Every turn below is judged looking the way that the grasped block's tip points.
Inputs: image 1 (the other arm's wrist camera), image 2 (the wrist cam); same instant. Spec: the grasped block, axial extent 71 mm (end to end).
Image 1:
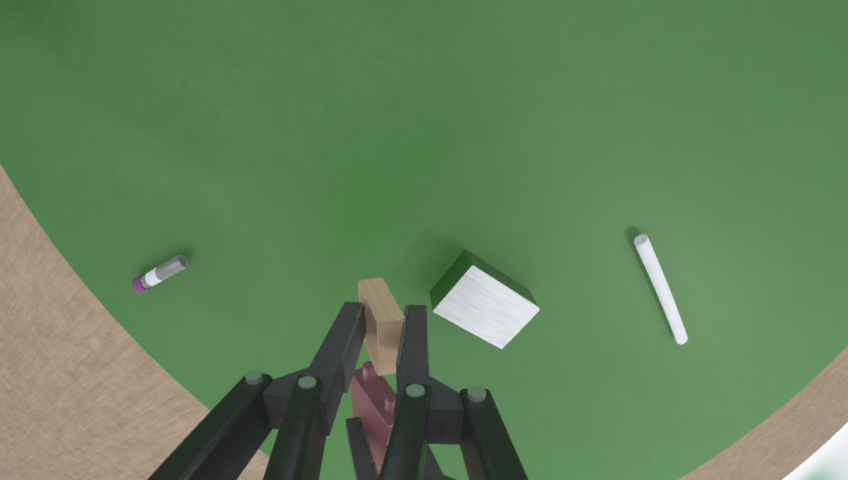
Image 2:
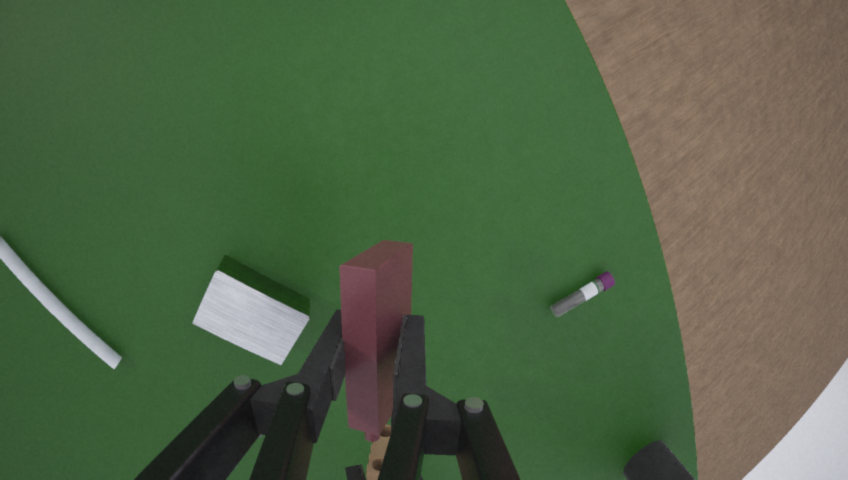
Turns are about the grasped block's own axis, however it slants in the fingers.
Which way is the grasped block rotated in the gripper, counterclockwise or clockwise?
clockwise
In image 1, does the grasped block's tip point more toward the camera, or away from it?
toward
